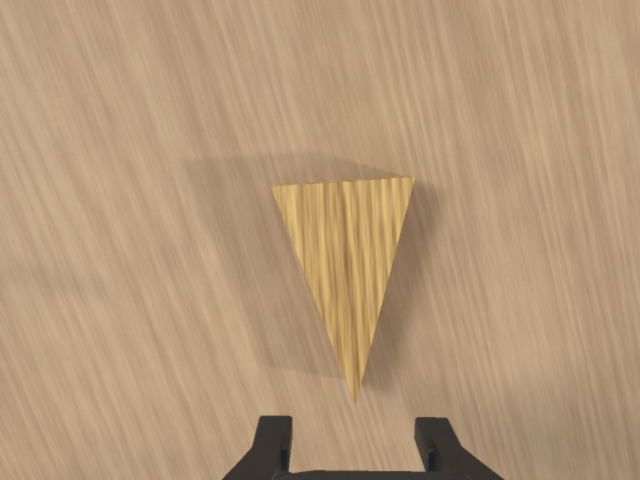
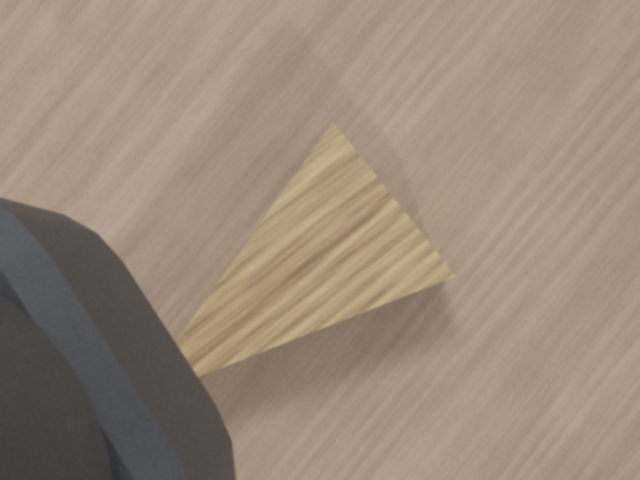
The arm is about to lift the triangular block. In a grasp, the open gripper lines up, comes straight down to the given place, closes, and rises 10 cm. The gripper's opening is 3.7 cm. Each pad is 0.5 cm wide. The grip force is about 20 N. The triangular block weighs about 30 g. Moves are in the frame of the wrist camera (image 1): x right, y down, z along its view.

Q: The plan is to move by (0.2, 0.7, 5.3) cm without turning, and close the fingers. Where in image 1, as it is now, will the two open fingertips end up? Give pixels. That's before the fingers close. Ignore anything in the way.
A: (305, 392) and (393, 393)

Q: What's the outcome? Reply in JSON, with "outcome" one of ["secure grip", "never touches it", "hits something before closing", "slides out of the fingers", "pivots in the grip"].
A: {"outcome": "secure grip"}

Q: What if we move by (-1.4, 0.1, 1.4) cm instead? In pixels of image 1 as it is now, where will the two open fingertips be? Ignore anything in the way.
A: (254, 412) and (364, 413)

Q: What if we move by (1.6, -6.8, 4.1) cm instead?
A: (338, 212) and (431, 212)

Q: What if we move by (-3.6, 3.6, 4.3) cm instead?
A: (208, 472) and (300, 473)
